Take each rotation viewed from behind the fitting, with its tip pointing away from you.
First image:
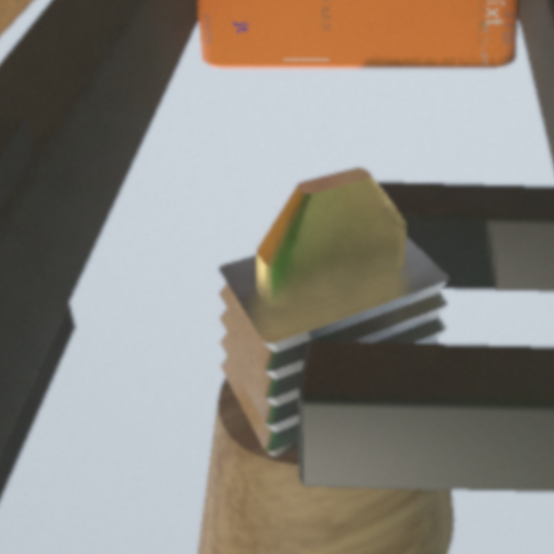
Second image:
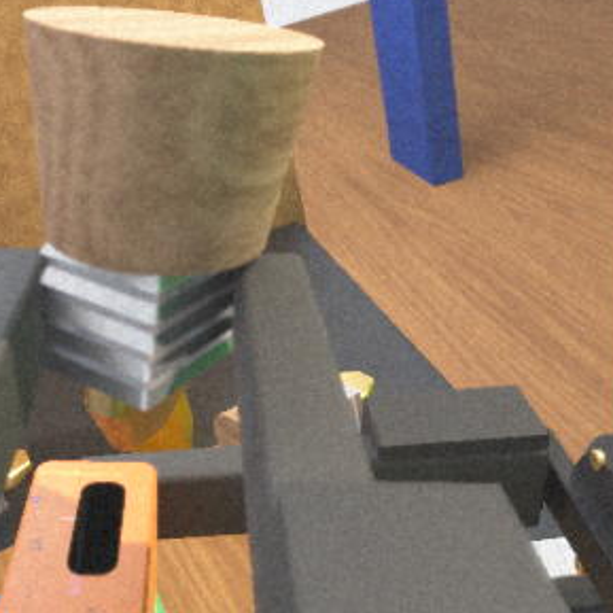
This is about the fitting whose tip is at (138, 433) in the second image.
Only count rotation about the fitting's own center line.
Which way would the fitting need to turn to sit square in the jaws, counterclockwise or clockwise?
Counterclockwise
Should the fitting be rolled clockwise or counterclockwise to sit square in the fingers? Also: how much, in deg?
31° counterclockwise
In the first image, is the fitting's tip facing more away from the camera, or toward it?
Toward
